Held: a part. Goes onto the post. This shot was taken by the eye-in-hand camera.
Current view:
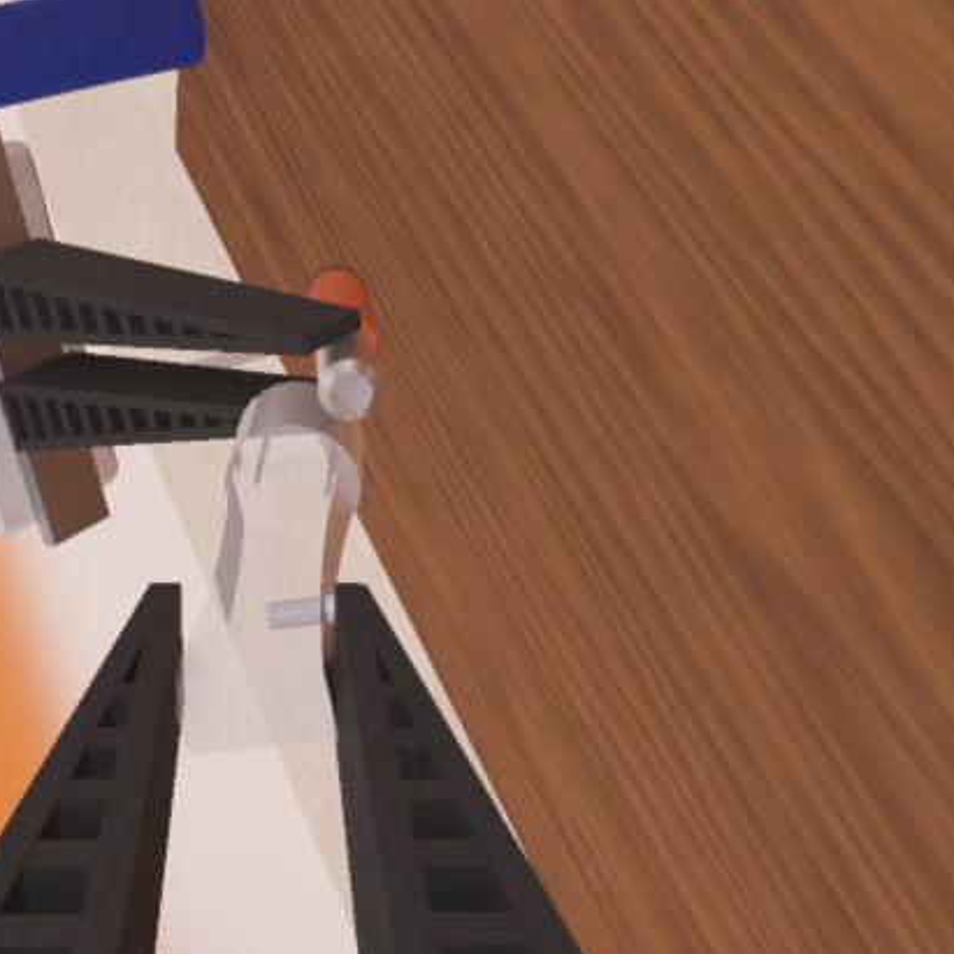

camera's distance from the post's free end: 20.3 cm
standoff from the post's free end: 0.94 cm
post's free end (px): x=350, y=393
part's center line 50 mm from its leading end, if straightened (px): x=301, y=565

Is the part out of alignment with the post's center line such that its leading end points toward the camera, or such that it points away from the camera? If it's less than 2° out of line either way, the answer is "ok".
toward

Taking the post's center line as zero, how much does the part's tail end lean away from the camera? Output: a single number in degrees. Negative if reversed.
5.1
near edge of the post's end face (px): x=349, y=372

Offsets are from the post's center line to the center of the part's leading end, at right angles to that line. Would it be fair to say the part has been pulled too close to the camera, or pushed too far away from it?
pushed

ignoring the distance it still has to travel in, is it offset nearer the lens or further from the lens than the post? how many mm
further from the lens, 4.7 mm
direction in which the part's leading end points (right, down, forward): [0.09, -0.47, 0.88]
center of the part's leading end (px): x=300, y=438
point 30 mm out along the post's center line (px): x=359, y=451

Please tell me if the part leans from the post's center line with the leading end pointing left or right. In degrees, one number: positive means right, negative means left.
4.9
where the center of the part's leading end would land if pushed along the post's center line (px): x=300, y=421
